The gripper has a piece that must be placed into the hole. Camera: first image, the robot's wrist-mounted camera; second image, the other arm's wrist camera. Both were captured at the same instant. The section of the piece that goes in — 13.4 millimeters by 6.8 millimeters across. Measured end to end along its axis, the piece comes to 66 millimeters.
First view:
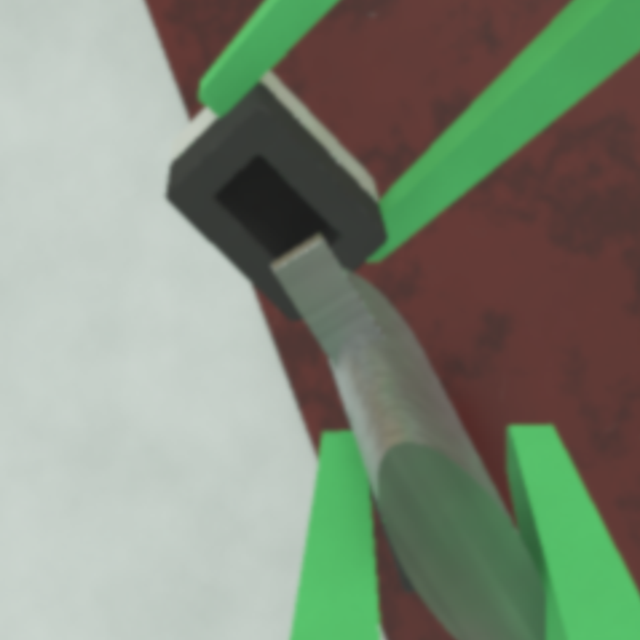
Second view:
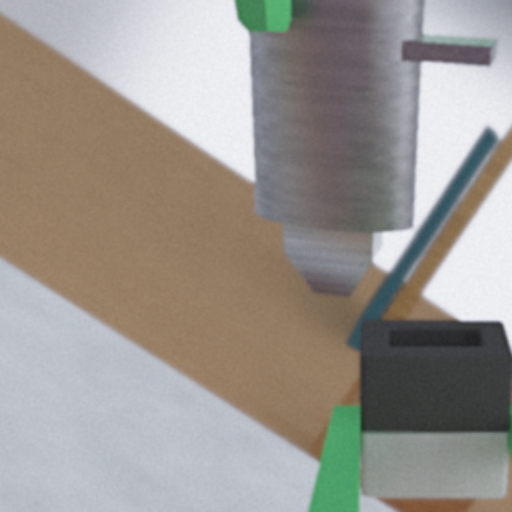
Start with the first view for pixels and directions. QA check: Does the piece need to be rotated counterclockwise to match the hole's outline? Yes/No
Yes
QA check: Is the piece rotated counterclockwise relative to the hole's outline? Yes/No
No
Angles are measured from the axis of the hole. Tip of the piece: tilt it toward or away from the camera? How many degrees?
Toward, 4°
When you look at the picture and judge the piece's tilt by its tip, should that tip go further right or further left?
The tip should go further right.
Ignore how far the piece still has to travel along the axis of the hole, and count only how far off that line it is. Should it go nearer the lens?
Yes
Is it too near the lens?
No
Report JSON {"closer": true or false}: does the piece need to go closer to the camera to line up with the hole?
{"closer": true}
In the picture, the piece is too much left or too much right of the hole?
Too much right
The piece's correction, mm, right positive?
-8.5 mm
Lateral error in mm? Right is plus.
8.5 mm
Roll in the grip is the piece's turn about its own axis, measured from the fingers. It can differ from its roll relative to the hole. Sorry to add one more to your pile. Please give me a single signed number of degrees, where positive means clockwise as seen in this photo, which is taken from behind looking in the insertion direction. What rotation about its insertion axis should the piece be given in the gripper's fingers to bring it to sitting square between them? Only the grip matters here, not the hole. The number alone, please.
30
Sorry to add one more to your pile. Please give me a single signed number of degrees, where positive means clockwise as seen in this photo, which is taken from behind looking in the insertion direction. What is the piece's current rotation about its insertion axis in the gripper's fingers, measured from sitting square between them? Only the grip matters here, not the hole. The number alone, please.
-30
